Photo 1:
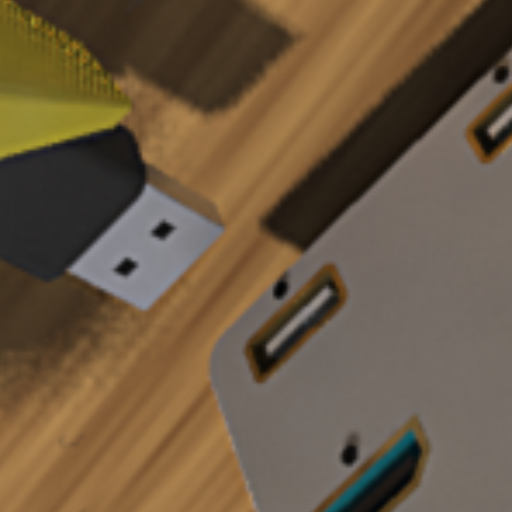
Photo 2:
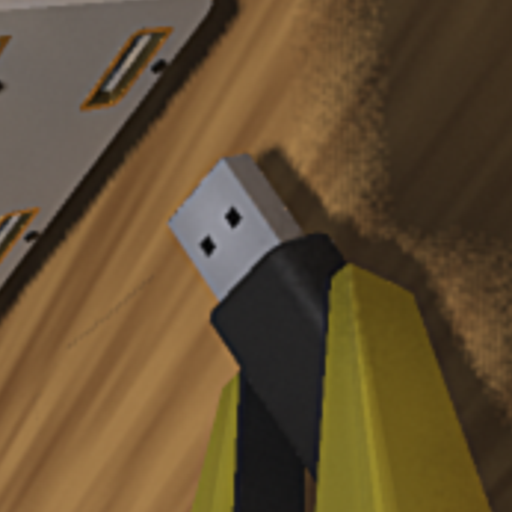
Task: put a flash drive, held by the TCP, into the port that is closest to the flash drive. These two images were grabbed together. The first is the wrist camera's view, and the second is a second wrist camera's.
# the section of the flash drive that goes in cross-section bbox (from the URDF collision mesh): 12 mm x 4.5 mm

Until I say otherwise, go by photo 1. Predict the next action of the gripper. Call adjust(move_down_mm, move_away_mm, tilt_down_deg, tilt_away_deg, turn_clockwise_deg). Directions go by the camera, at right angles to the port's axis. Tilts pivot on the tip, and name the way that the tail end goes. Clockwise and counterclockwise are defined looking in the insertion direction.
adjust(0.1, -0.1, 0, 0, 0)
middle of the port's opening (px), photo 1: (295, 323)
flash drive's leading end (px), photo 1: (181, 257)
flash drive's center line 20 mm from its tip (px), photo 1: (26, 171)
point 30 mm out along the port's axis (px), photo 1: (84, 204)
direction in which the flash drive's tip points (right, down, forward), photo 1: [0.61, 0.50, 0.62]
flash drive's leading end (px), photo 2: (206, 187)
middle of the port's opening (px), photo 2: (125, 69)
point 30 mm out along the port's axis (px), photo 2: (269, 281)
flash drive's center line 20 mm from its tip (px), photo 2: (305, 333)
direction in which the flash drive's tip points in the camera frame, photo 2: [-0.54, -0.80, 0.24]
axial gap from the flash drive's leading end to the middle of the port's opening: 17.1 mm
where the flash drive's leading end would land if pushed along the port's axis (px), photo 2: (126, 69)
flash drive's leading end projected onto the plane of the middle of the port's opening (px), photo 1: (295, 322)
